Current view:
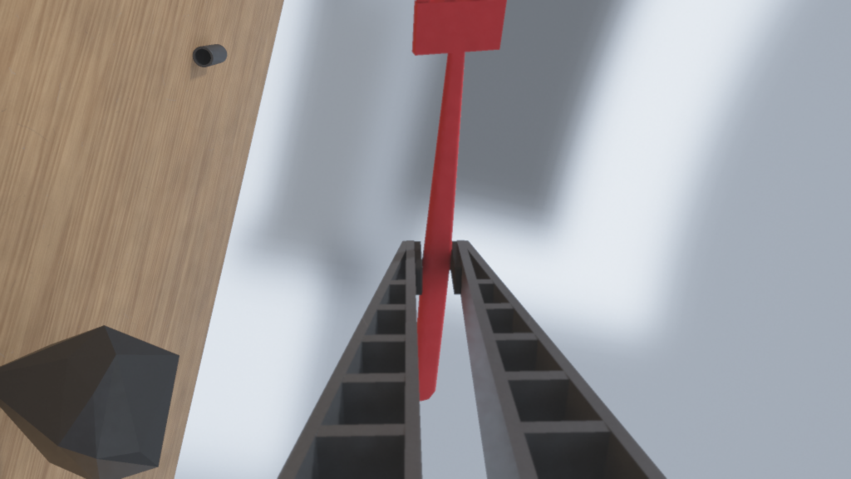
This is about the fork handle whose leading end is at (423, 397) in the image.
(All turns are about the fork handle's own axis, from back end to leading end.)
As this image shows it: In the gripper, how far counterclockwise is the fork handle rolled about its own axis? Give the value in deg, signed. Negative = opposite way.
17.2

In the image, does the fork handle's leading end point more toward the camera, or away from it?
away
